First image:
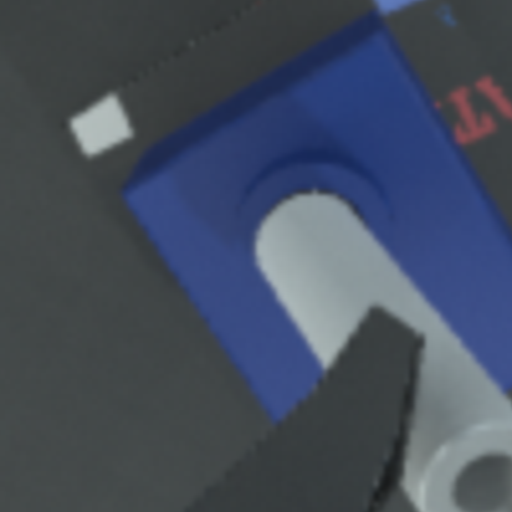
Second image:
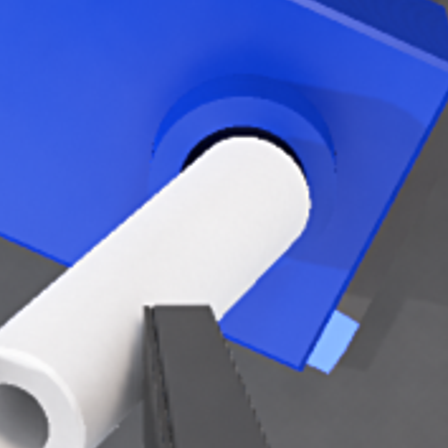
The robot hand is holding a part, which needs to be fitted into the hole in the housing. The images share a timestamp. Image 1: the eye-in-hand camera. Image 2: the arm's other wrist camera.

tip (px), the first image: [308, 242]
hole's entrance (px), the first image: [314, 242]
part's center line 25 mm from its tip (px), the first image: [383, 345]
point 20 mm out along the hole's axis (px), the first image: [310, 293]
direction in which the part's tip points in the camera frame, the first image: [-0.36, -0.40, 0.84]
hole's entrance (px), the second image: [242, 187]
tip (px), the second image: [250, 196]
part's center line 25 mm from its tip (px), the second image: [146, 294]
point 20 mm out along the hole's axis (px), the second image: [240, 261]
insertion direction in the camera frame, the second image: [0.11, -0.33, 0.94]
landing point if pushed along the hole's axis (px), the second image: [250, 188]
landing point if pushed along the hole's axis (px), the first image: [308, 237]
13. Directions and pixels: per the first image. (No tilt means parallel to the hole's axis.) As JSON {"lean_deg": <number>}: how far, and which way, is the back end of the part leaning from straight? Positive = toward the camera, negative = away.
{"lean_deg": -8}
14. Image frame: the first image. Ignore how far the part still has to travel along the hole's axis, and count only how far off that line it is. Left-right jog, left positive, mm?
-0.7 mm
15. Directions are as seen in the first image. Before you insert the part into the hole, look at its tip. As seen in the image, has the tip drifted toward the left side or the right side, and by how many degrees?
The left side, 19 degrees
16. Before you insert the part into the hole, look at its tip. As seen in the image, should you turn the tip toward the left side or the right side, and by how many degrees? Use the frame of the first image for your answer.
The right side, 19 degrees
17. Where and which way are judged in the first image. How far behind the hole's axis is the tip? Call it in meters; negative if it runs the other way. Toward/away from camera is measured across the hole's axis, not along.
-0.0005
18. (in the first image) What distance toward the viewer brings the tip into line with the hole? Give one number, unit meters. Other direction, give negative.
-0.0005
